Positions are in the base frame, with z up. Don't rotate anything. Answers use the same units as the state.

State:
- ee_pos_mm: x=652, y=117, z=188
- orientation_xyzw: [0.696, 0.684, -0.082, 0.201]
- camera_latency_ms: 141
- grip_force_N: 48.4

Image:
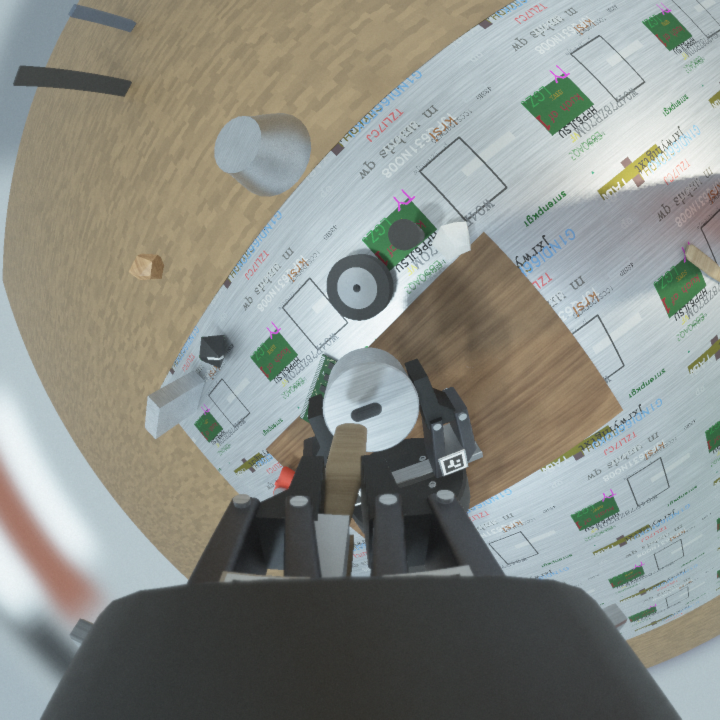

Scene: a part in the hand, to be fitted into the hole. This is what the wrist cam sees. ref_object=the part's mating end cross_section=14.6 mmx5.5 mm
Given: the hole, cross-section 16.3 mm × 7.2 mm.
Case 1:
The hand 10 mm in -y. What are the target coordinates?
x=652, y=107, z=188
